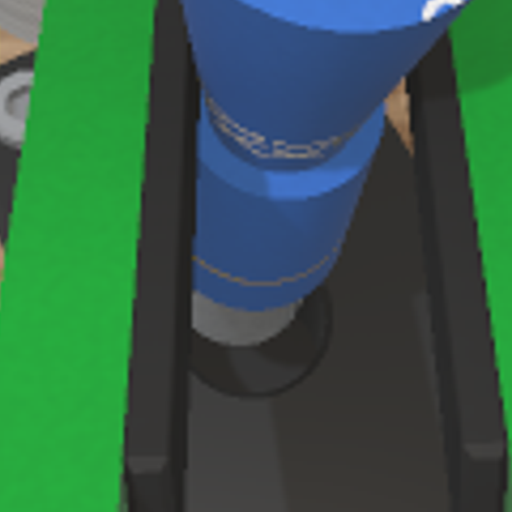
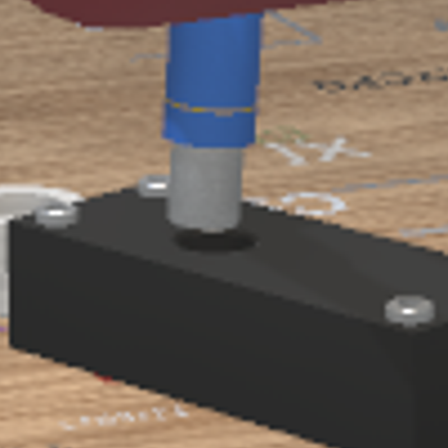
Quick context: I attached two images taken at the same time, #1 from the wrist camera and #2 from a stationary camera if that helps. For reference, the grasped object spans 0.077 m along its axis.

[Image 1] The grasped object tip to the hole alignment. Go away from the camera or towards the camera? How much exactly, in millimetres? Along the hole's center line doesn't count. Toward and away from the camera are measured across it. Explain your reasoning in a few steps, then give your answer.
Image 1: bottom at (237, 281), hole at (252, 316)
Image 2: bottom at (203, 221), hole at (215, 240)
Let g be the gap along the axis, d the offset away from image 1's camera, and s the offset to the right in image 1
s ≈ -1.3 mm
In image 1 it looks 2.8 mm out along the axis: 0.32 g + 0.95 d + 0.01 s = 2.8
In image 2 it looks 2.9 mm out along the axis: 0.96 g + 0.27 d + 0.08 s = 2.9
Solving: g = 2.5 mm, d = 2.1 mm
Answer: towards, 2.1 mm
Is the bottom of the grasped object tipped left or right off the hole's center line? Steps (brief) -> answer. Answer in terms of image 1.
Bottom at (237, 281)
30 mm back along its center line: (275, 128)
If it were straight, that would be at (240, 128)
The difference has a component of 35.6 px right
At about 14.38 px/mm, that's 35.6 / 14.38 = 2.5 mm
Its back end leans asin(2.5 / 30) = 5° that way, so its bottom points left
Answer: left
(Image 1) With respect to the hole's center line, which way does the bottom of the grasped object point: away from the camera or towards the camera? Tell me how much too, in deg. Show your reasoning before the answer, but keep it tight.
Bottom at (237, 281)
30 mm back along its center line: (275, 128)
If it were straight, that would be at (240, 128)
The difference has a component of 2.1 px away from the camera
At about 13.31 px/mm, that's 2.1 / 13.31 = 0.2 mm
Its back end leans asin(0.2 / 30) = 0° that way
Answer: 0°
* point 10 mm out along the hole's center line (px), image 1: (253, 274)
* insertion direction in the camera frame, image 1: [-0.04, 0.57, 0.82]
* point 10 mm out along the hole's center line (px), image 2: (214, 176)
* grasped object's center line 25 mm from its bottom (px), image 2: (213, 61)
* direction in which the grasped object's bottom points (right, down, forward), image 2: [-0.05, 0.99, 0.13]
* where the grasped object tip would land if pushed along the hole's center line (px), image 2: (203, 237)
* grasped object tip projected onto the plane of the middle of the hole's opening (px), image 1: (237, 292)
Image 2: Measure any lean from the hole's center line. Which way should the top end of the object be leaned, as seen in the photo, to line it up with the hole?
Left
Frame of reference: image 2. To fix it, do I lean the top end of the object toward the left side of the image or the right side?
Left side
